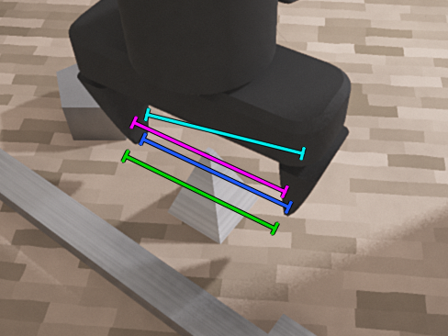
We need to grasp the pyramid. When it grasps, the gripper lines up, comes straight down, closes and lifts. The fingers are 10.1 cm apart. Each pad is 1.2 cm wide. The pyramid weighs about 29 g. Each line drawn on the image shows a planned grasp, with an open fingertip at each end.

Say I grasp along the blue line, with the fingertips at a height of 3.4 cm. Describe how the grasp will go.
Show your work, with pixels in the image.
Open fingertips: (142, 139) and (288, 207)
Way in: clear.
The fingers overlap it by 1.9 cm from their tips.
Width at the pads: 1.7 cm
Once gripped, the pads press on it about 20° from head-on.
Weight: about 29 g
Center of mass: (212, 191), 0.1 cm horizontally from the middle of where it's gripped
The pads can hold that.
Answer: It's held firmly, and lifts cleanly.
